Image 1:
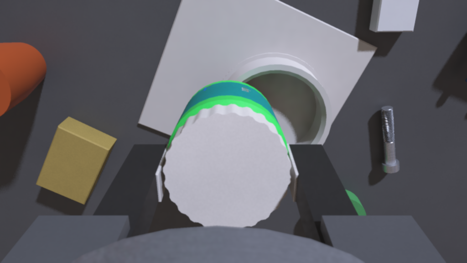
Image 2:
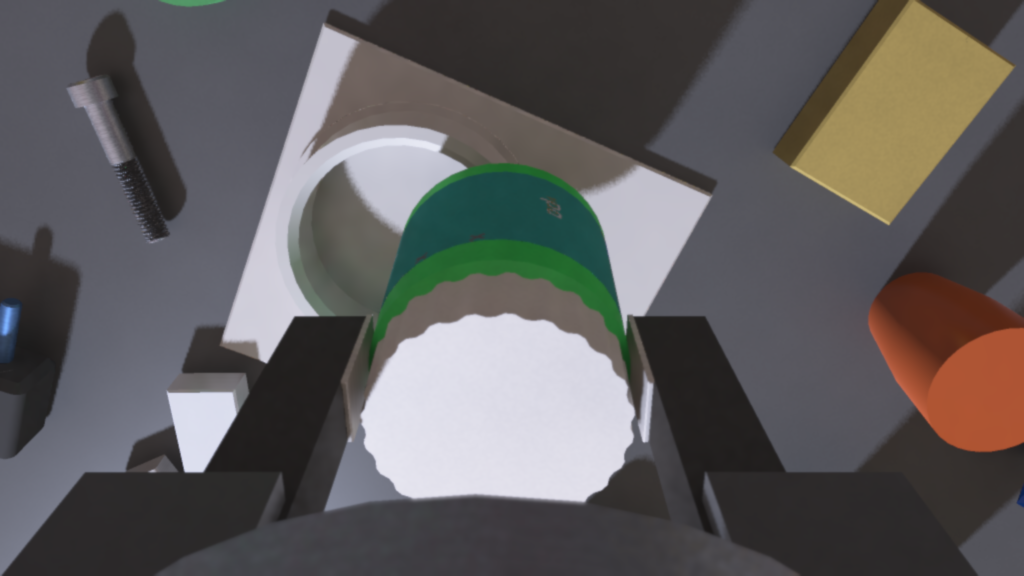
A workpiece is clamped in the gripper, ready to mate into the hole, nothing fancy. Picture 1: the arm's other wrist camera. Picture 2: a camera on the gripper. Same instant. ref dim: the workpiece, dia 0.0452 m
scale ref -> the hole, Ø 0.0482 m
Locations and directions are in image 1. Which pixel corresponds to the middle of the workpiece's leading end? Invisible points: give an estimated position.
(228, 125)

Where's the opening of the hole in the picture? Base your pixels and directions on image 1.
(274, 121)

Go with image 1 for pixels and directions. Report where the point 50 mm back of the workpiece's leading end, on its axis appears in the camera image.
(227, 165)

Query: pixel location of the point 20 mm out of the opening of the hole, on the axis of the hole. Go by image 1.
(278, 138)

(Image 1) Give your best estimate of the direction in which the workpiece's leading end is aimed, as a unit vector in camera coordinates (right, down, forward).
[-0.01, -0.30, 0.95]

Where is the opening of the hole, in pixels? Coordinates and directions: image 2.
(403, 252)

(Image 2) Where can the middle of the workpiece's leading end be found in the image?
(503, 255)

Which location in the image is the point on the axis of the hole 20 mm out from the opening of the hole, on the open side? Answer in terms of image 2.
(390, 288)

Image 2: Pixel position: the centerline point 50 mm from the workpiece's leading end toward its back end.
(498, 398)

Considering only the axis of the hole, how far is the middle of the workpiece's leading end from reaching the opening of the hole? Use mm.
4 mm

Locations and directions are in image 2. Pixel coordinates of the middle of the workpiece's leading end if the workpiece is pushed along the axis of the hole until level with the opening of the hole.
(503, 250)

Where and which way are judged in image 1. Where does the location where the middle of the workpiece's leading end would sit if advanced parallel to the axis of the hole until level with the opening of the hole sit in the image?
(228, 122)

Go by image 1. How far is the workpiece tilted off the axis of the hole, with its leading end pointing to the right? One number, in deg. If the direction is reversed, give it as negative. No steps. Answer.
-1

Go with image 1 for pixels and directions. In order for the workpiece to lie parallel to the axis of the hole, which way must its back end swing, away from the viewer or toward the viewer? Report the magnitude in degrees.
away, 6°

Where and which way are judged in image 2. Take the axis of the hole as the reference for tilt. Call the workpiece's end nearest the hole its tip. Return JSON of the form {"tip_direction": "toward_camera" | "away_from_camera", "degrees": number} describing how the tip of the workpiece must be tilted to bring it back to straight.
{"tip_direction": "away_from_camera", "degrees": 7}
